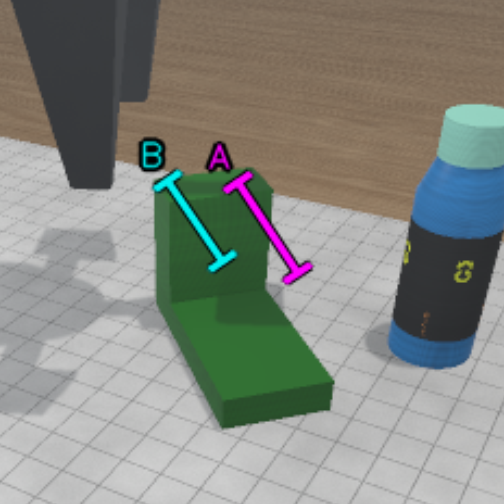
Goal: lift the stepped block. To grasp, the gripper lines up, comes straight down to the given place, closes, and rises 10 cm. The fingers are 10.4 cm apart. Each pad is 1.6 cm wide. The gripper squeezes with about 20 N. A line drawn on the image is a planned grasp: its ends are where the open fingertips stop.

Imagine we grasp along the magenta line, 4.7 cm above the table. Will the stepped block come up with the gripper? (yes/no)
yes
